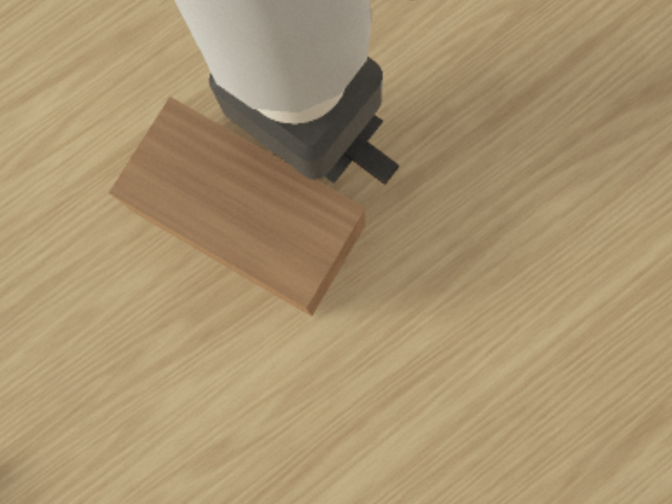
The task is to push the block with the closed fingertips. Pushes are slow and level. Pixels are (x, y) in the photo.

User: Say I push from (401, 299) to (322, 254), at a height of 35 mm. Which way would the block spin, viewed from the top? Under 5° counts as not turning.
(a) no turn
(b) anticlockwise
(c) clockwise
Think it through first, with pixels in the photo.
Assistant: In the photo, it goes mostly left.
The center of mass is at (243, 210). Projected to the push's height, it's at (240, 205).
The push's line passes through the center of mass.
Pushing left, through the center of mass, slides it with almost no turn.
Answer: a
